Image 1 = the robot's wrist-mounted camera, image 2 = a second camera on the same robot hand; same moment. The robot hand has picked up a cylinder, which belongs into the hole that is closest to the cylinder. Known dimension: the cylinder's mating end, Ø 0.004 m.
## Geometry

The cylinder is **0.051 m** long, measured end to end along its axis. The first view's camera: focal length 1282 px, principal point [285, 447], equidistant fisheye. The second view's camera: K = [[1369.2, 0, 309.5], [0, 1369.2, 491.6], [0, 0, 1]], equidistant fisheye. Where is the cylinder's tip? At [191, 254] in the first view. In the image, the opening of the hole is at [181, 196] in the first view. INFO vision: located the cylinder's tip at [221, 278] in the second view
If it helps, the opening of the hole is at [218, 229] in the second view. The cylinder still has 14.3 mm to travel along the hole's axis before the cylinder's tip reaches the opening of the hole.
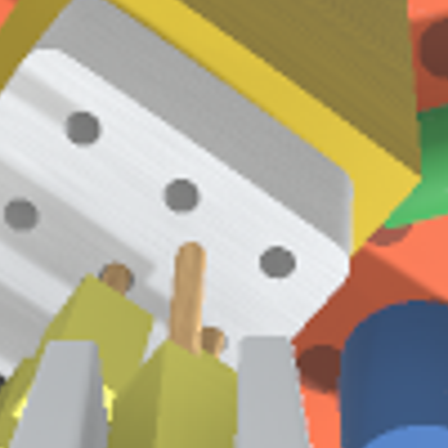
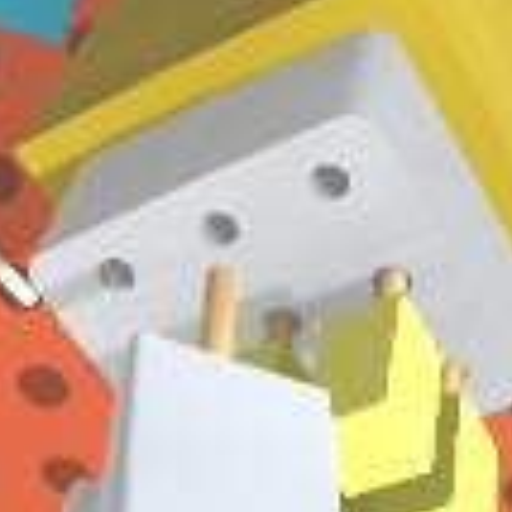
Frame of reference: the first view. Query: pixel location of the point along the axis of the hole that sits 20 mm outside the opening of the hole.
[161, 259]
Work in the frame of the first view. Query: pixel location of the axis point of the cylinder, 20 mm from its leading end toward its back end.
[182, 346]
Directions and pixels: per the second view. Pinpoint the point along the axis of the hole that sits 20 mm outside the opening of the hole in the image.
[188, 316]
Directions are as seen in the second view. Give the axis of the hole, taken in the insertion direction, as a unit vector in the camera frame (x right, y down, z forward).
[0.13, -0.68, 0.72]
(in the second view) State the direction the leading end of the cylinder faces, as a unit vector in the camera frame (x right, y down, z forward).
[-0.01, -0.68, 0.74]
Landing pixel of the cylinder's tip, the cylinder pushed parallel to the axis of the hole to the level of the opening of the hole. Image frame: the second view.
[241, 218]
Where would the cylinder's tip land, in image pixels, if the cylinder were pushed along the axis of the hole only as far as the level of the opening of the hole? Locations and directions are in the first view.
[203, 209]
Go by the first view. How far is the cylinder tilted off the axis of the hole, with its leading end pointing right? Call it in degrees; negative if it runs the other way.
-6
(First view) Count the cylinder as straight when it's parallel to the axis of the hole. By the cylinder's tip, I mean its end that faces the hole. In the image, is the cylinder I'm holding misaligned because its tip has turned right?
No
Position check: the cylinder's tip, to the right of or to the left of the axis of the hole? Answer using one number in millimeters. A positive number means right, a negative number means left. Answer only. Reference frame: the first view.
3.6
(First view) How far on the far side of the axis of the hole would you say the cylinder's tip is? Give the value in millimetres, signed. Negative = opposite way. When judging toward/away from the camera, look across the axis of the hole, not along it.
1.1
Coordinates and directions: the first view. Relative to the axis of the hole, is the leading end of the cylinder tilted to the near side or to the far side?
Near side
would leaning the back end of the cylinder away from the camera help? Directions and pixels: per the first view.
no
